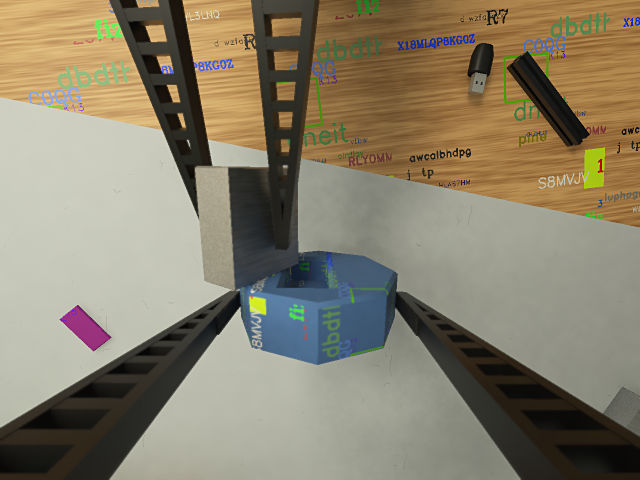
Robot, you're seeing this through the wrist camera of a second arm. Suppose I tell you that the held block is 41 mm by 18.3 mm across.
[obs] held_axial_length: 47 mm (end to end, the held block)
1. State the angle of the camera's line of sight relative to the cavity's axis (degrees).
71.4°

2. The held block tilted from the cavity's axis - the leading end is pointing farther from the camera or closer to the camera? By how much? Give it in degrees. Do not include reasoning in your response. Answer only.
0.0°

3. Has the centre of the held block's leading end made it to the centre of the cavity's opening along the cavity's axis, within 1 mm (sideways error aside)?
Yes

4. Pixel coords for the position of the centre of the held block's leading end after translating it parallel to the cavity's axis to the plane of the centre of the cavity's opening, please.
(255, 273)

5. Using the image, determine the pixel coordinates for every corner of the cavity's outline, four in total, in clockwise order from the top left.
(291, 257), (326, 257), (329, 286), (281, 286)

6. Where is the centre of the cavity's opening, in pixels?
(307, 269)

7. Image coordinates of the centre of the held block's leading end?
(255, 272)

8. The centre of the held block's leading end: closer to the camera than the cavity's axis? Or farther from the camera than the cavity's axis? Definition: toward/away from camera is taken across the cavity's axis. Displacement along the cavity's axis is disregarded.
Closer

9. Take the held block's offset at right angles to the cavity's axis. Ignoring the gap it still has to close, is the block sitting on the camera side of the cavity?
Yes

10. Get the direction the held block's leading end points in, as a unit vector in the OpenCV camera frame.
[-0.01, 0.97, 0.23]

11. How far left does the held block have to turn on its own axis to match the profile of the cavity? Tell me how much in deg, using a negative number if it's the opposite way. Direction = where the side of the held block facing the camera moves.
-32.6

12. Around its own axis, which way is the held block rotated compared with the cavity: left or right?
Left

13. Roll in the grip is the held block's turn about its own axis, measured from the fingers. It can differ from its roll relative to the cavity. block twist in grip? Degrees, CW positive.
+24.6°

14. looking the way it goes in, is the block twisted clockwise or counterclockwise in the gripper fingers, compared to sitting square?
clockwise

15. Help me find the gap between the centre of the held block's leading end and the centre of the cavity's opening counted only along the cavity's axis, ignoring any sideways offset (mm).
0.4 mm
